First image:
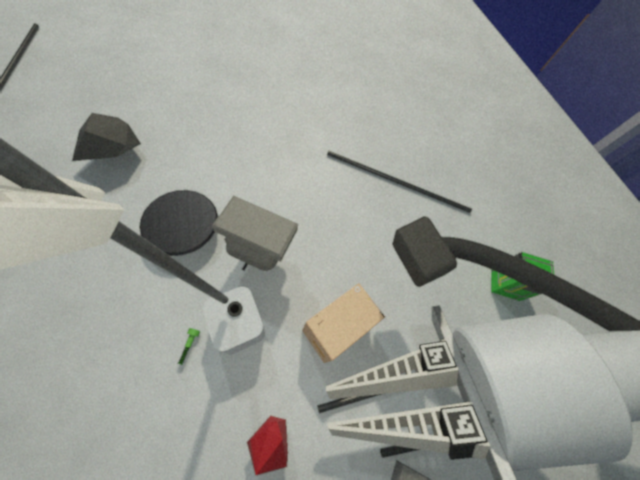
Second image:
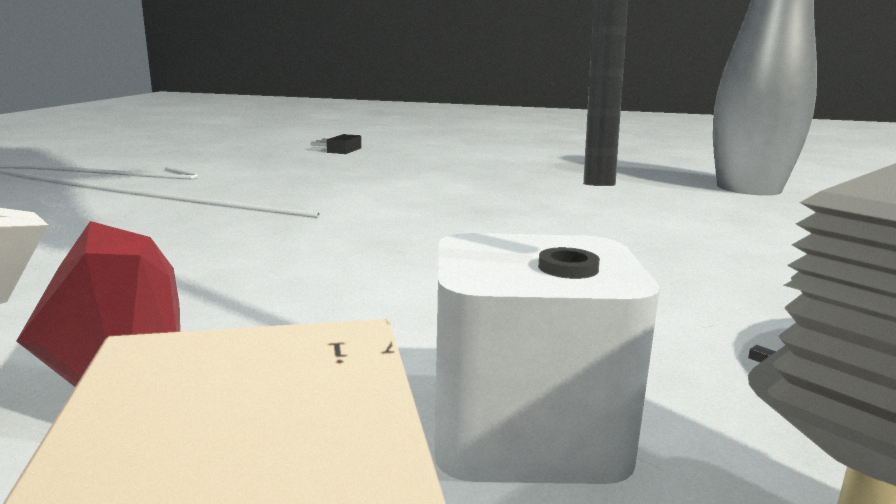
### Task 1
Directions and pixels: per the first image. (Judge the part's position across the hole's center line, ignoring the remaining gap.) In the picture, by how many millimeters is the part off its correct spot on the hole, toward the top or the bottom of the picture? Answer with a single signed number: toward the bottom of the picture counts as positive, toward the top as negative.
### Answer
-3.1 mm

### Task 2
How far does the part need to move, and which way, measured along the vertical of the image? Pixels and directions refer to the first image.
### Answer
3.1 mm toward the bottom

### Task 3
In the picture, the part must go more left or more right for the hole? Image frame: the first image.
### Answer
More right

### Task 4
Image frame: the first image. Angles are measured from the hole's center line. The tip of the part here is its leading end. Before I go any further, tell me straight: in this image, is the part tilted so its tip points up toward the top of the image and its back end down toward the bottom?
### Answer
Yes

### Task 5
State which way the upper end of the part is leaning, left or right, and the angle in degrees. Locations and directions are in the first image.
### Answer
Left, 6 degrees

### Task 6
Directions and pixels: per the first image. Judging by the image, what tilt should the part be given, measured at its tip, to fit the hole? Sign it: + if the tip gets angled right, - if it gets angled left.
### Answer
-6°
